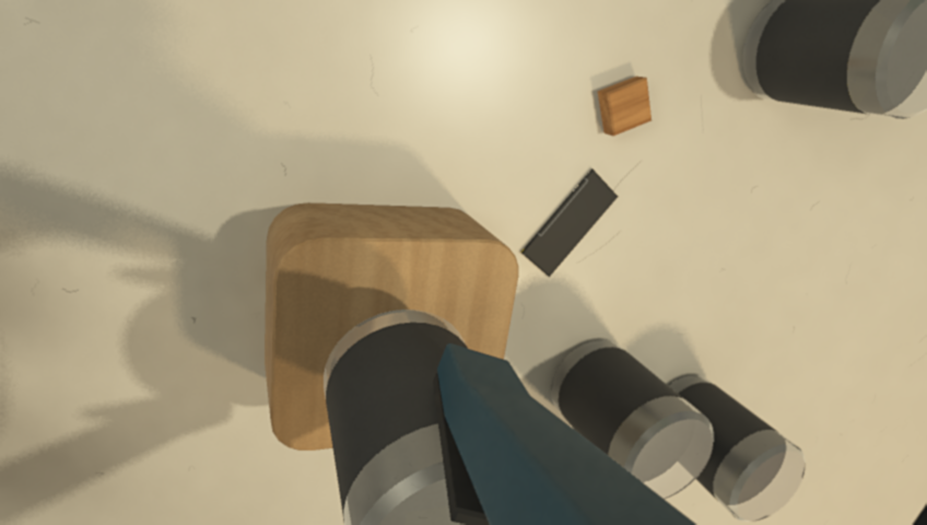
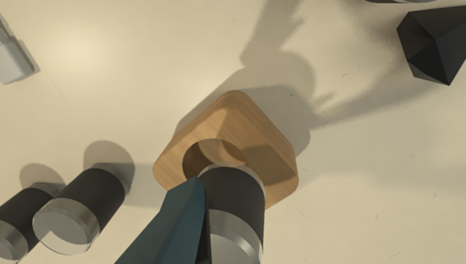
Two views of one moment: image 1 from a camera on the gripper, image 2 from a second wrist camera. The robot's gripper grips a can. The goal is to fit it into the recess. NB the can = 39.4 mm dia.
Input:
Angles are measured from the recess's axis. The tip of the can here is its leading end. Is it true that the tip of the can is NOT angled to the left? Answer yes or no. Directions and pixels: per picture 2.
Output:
yes
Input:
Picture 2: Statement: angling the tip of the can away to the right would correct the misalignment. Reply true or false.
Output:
false
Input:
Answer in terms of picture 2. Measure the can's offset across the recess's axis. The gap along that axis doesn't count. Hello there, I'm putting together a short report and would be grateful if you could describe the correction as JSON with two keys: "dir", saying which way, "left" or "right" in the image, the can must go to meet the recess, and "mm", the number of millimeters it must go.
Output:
{"dir": "left", "mm": 11.6}
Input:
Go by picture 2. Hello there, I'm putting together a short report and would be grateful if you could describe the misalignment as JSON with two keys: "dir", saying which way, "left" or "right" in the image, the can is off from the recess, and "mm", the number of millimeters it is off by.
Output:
{"dir": "right", "mm": 11.6}
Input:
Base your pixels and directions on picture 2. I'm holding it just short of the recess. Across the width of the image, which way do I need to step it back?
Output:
To the left.
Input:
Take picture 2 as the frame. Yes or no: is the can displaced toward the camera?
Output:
No
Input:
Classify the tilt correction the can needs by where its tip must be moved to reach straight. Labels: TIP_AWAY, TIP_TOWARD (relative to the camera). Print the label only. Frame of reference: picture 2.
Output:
TIP_TOWARD
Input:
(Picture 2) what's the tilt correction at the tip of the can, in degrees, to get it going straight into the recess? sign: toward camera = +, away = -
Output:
+4°
